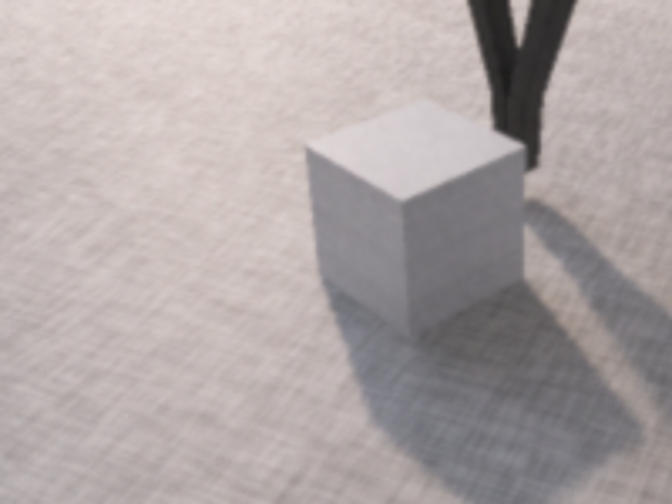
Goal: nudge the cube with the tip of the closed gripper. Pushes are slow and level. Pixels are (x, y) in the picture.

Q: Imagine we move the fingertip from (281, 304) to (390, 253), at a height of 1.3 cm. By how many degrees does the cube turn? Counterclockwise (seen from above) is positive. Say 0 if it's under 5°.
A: 0

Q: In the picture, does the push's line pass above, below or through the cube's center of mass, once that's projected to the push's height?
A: Through it

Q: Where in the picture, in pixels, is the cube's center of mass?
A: (417, 212)
